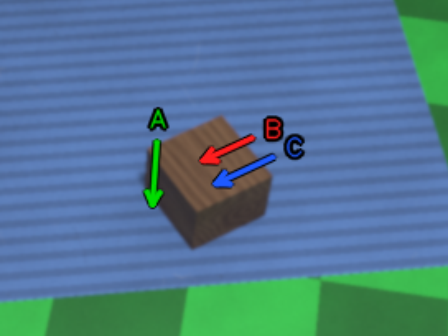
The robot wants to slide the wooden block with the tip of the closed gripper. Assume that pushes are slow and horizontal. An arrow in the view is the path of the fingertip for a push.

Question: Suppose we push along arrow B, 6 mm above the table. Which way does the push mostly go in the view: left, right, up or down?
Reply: left

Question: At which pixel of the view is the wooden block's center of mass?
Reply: [207, 182]

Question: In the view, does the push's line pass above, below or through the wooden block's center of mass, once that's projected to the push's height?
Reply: Above it

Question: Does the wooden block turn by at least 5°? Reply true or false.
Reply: true
